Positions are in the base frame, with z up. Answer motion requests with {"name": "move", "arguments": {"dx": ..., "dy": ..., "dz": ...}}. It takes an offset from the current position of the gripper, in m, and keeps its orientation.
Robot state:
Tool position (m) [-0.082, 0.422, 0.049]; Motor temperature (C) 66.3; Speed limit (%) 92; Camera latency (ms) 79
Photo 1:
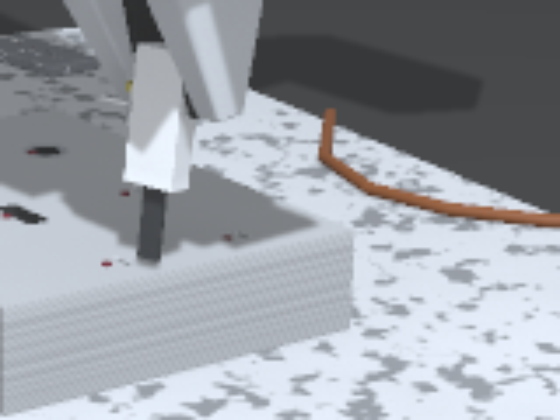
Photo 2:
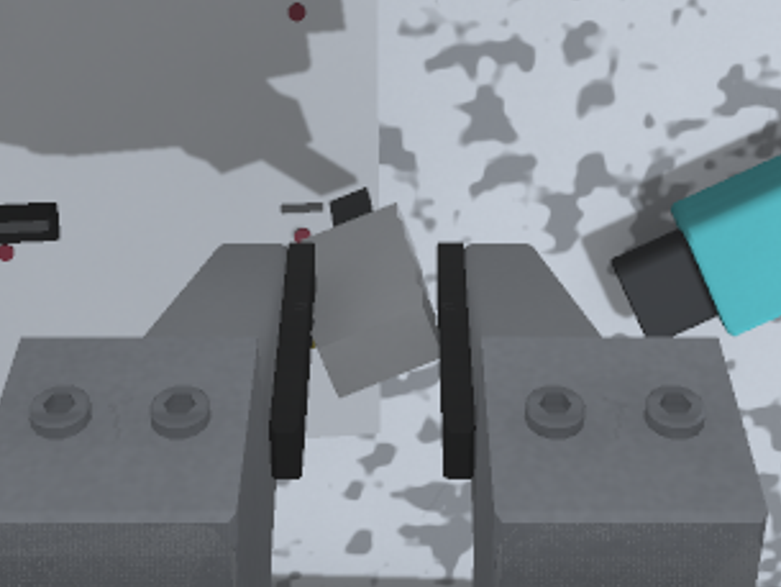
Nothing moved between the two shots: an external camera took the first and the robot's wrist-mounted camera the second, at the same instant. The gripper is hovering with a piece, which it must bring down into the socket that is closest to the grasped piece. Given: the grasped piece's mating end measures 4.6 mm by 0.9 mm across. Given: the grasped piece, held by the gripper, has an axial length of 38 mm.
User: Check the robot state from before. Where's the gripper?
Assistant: [-0.082, 0.422, 0.049]
